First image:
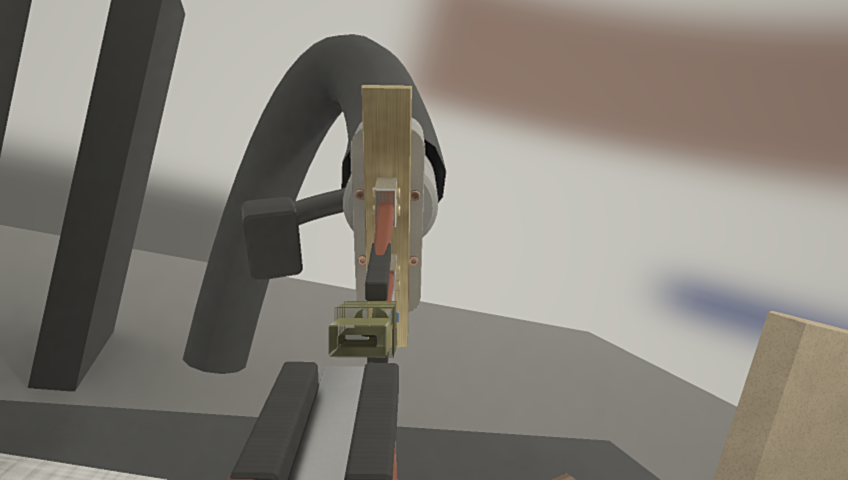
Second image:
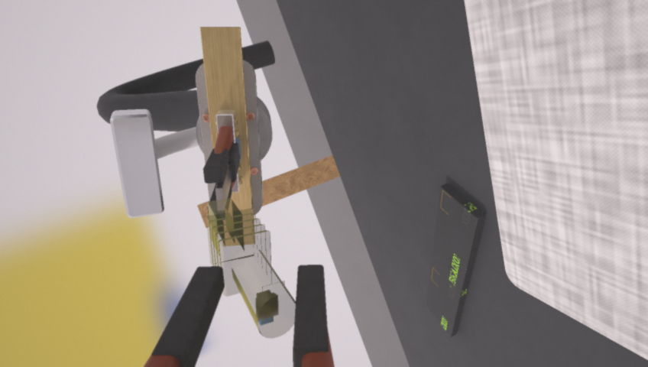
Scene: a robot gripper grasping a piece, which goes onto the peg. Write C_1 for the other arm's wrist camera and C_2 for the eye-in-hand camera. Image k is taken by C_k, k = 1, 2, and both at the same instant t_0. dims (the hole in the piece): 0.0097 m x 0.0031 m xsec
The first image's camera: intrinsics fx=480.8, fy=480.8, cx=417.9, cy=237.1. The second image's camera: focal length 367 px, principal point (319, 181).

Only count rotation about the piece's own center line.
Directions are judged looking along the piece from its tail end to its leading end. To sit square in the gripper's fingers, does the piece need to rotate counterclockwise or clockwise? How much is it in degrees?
counterclockwise, 2 degrees

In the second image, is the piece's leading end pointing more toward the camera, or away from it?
away

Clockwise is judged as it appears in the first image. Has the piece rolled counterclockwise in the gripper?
yes
